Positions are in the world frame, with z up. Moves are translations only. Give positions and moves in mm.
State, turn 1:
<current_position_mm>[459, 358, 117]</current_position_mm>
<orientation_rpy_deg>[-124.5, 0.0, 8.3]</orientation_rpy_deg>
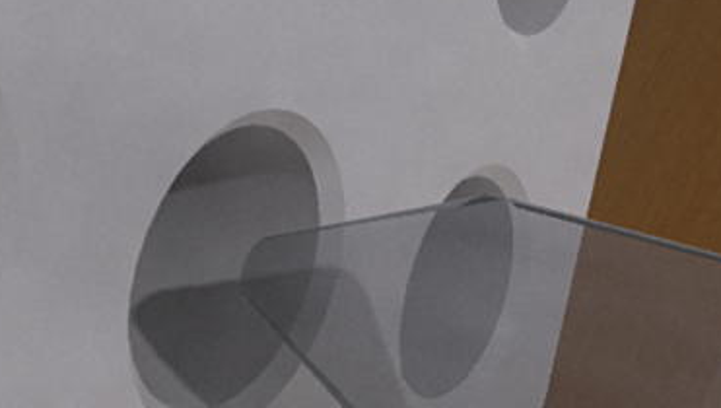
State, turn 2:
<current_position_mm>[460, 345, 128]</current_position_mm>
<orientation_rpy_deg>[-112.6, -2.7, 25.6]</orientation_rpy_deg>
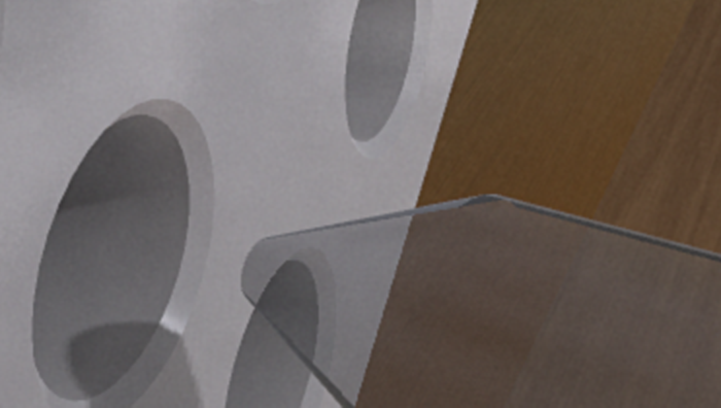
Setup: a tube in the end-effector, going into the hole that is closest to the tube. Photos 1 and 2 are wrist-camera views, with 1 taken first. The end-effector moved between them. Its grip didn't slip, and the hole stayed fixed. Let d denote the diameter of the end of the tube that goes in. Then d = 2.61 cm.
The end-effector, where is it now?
[460, 345, 128]
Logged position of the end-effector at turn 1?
[459, 358, 117]
